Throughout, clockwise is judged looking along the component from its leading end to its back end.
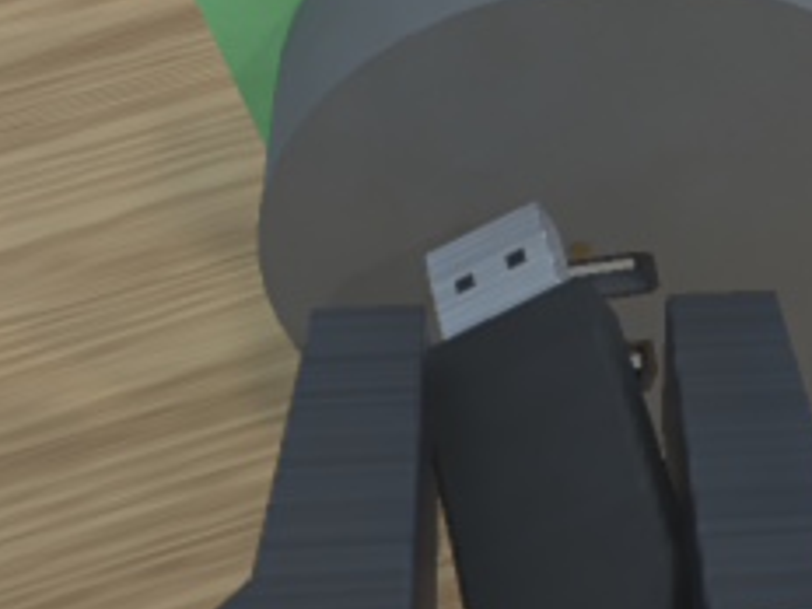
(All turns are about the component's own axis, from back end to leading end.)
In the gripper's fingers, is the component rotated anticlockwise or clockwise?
Clockwise
